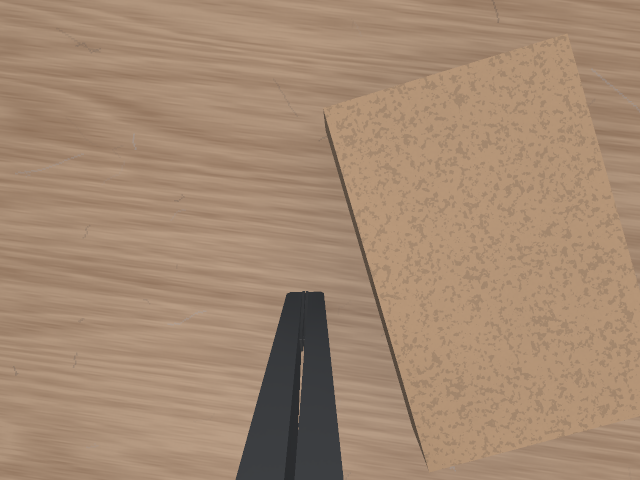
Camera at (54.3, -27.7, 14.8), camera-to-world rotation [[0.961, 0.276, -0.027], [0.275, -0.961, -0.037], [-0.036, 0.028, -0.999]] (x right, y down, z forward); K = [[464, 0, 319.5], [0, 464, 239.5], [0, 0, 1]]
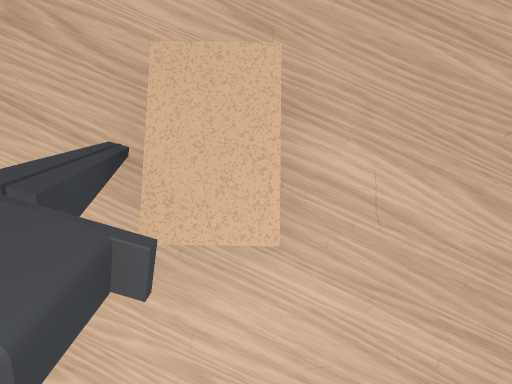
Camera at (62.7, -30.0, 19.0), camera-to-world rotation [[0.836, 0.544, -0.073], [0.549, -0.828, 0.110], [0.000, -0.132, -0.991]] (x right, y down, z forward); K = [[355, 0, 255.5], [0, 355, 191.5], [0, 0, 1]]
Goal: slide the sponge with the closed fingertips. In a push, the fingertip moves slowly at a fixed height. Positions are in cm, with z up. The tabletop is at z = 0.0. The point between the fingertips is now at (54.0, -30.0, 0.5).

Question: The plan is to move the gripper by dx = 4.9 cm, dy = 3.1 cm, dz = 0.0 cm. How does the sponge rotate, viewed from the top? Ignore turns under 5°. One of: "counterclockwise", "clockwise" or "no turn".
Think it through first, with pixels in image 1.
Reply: The push goes from (305, 296) to (490, 244).
In image 1, it goes mostly right.
The center of mass is at (480, 253). Projected to the push's height, it's at (471, 252).
The push's line passes through the center of mass.
Pushing right, through the center of mass, slides it with almost no turn.
Answer: no turn

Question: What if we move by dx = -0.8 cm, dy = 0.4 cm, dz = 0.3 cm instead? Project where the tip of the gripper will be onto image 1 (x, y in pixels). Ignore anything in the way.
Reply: (285, 276)
